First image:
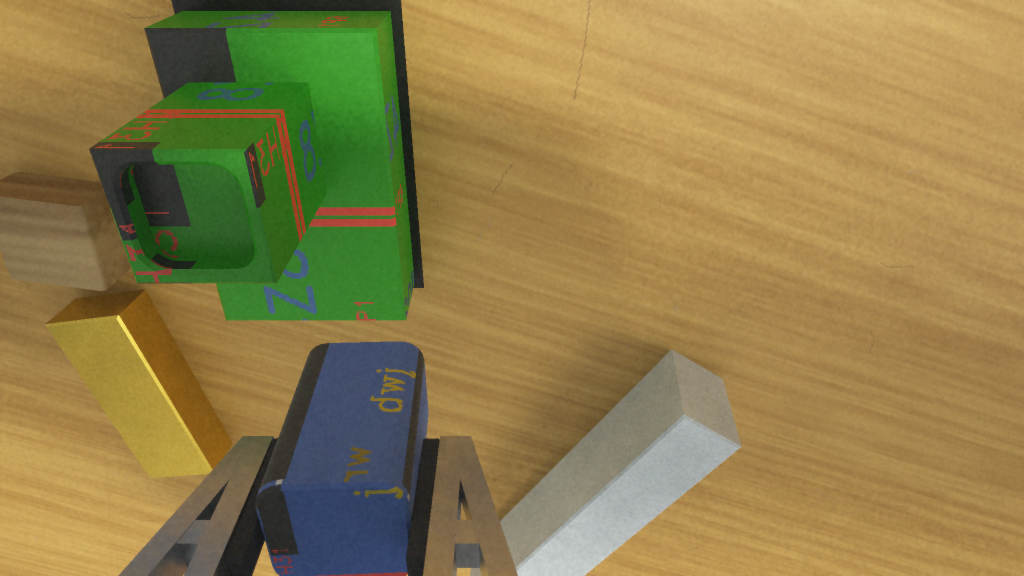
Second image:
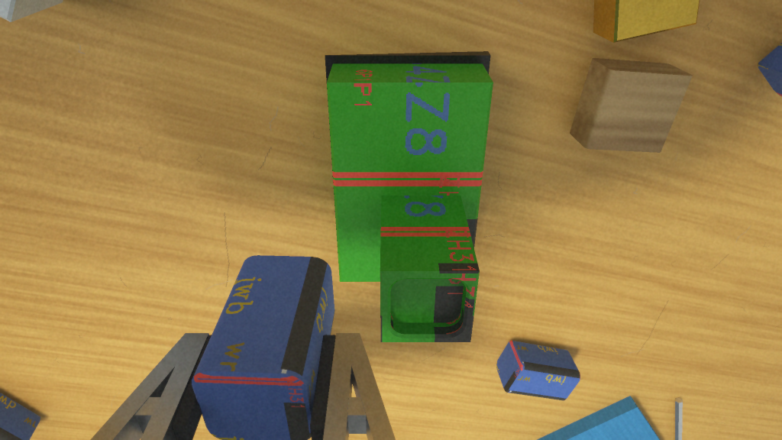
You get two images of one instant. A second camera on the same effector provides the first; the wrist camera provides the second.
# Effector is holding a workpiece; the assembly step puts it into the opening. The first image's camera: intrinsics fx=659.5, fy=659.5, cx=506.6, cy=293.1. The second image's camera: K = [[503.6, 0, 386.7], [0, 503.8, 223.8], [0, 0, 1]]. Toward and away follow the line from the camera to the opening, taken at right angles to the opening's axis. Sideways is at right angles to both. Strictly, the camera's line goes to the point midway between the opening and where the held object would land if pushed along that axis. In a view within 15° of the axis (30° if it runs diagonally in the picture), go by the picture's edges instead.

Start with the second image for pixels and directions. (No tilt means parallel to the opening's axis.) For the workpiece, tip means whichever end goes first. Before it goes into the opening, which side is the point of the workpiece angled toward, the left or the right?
It's angled toward the right.

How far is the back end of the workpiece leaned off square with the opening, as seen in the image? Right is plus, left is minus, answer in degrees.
-2°

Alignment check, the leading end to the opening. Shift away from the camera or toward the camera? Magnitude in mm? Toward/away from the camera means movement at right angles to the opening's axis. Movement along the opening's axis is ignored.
away, 18 mm

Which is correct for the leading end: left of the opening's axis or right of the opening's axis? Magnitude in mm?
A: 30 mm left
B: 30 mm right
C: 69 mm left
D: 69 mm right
A

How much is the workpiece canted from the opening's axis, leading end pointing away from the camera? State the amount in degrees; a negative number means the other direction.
-2

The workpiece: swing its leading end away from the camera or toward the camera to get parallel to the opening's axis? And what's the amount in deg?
away, 2 deg
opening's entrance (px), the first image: (187, 221)
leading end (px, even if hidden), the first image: (370, 386)
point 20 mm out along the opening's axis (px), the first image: (123, 292)
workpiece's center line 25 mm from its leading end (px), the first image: (341, 522)
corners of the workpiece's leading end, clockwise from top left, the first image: (308, 344), (420, 341), (427, 425), (324, 428)
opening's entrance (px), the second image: (427, 309)
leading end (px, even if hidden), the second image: (290, 288)
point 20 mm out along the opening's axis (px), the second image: (434, 375)
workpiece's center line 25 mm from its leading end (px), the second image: (257, 399)
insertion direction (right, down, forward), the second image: [0.00, -0.54, 0.84]
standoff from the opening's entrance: 16 mm
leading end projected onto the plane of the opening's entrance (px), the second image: (301, 242)
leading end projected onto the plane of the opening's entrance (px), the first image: (386, 325)

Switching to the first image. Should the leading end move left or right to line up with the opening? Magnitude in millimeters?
left, 34 mm

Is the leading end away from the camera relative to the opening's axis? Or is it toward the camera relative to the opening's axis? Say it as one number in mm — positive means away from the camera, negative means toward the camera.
1

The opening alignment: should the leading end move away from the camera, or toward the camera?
toward
